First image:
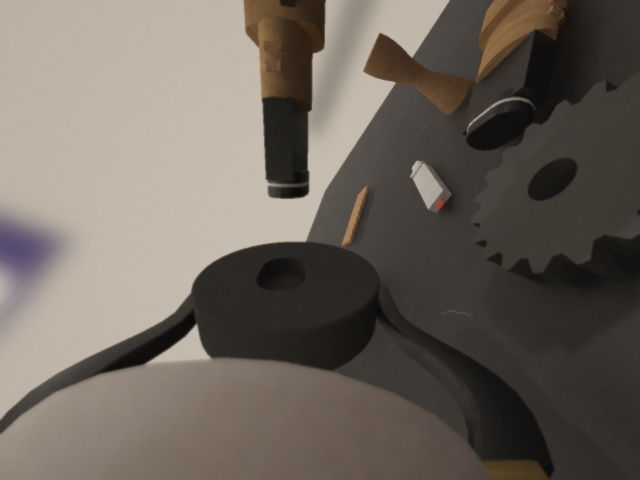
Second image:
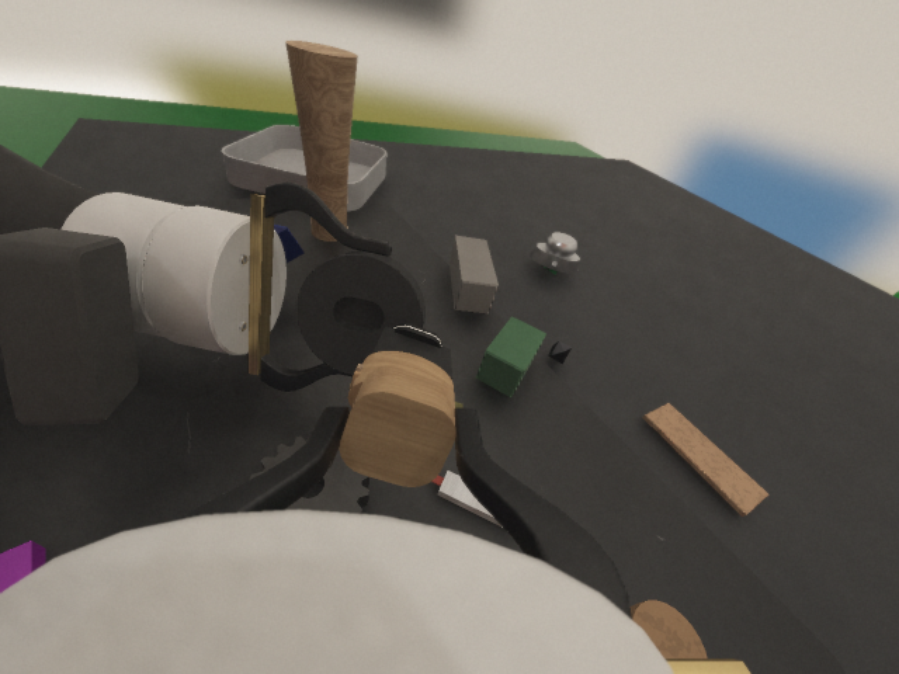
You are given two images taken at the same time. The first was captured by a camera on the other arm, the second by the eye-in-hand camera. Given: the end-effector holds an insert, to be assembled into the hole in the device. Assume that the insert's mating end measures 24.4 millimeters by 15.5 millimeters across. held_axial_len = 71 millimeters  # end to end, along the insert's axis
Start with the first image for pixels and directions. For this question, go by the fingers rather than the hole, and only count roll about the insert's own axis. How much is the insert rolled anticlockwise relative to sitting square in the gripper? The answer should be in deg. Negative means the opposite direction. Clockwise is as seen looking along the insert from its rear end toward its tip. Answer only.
-20
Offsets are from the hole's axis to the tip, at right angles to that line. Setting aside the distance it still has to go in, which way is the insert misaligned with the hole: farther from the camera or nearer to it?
Farther
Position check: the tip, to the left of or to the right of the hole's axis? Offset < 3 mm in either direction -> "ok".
right
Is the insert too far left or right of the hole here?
right
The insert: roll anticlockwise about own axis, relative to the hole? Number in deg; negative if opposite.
-10
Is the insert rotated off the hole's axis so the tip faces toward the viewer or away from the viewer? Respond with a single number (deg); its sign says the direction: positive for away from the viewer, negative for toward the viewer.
-2
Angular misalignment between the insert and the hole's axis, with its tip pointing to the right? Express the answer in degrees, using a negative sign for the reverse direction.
-1
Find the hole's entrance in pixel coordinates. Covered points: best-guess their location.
[282, 272]
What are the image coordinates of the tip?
[289, 195]
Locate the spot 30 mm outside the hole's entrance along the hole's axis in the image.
[278, 185]
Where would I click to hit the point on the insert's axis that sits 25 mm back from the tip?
[288, 132]
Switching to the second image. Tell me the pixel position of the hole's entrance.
[358, 315]
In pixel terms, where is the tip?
[415, 342]
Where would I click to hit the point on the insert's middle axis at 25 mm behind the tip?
[411, 366]
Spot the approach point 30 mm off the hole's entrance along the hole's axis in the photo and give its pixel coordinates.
[340, 334]
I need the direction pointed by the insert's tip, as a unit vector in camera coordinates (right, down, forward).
[-0.01, -0.36, 0.93]
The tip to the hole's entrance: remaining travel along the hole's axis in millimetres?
21.6 mm
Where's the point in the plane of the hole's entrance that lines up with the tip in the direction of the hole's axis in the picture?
[419, 327]
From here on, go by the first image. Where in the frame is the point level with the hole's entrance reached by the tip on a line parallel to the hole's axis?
[291, 241]
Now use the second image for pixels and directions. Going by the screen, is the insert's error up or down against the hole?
The error is down on the screen.
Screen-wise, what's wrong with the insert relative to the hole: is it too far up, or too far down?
It's too far down on the screen.
